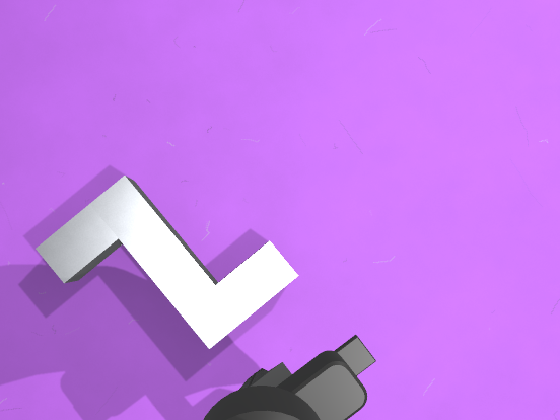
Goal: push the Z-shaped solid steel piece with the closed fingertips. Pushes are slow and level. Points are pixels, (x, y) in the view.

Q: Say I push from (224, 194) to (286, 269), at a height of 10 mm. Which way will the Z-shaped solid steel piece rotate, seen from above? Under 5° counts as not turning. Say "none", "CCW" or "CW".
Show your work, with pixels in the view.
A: In the view, it goes mostly down.
The center of mass is at (170, 261).
The push's line passes right of the center of mass.
Pushing down, right of the center of mass, turns it clockwise.
Answer: CW
